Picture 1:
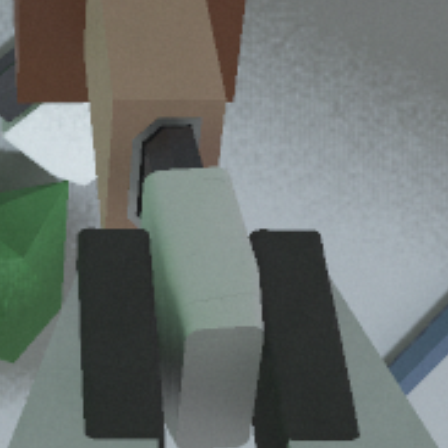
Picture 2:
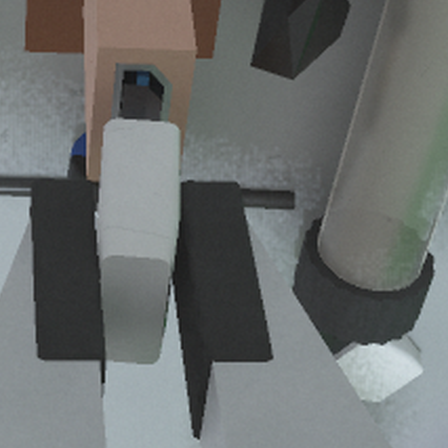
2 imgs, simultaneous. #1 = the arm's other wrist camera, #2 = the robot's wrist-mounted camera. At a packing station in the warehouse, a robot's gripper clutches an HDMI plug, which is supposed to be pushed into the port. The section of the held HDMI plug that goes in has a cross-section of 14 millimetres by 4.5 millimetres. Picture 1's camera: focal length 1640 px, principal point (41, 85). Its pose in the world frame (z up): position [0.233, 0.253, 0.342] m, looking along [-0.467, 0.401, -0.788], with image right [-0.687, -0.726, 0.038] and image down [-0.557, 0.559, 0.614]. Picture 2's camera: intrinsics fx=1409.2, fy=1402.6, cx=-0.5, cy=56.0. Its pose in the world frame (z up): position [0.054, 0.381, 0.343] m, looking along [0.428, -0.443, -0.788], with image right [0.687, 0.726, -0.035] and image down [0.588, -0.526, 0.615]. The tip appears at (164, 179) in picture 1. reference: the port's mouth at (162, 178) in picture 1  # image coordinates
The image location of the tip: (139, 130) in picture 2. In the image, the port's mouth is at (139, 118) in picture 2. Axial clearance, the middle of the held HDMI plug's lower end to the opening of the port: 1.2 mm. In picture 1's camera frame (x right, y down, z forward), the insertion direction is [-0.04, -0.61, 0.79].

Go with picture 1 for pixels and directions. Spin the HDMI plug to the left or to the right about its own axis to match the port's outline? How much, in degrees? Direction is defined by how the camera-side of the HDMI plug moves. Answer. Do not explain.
1 degree right
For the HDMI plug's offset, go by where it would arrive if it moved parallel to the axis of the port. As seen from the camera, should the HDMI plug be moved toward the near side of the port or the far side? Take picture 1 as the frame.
far
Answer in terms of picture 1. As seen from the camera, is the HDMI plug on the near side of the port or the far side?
near
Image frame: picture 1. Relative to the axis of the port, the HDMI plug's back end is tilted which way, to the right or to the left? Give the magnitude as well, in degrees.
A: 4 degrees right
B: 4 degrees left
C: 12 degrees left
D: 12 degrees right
A
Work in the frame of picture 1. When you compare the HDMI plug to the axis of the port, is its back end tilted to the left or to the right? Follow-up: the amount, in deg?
4 degrees right
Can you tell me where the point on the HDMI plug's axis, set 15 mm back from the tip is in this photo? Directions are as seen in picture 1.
(191, 283)
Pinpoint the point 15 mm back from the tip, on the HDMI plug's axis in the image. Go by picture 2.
(135, 219)
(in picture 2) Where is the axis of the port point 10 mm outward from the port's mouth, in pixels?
(143, 175)
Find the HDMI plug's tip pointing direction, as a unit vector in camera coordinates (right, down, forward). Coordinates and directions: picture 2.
[0.10, -0.61, 0.78]
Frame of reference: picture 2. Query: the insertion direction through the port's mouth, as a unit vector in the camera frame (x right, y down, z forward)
[0.03, -0.61, 0.79]
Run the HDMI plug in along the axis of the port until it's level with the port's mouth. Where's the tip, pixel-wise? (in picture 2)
(138, 123)
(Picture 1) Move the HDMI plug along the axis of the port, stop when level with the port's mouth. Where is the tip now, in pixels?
(163, 172)
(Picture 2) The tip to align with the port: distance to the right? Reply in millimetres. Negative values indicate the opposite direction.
0.2
